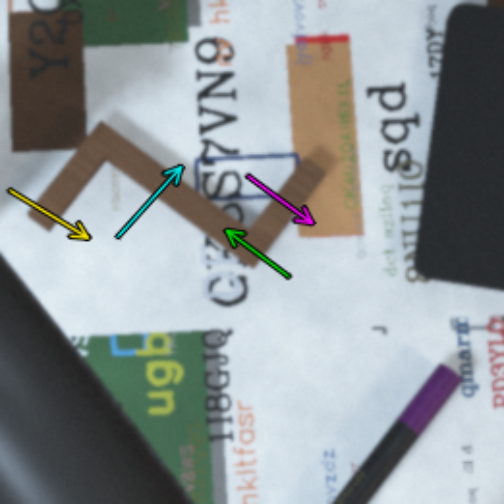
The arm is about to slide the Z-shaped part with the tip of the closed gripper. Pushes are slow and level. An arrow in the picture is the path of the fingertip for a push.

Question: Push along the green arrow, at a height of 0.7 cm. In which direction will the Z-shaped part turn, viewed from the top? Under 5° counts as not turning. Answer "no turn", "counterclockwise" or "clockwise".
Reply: no turn
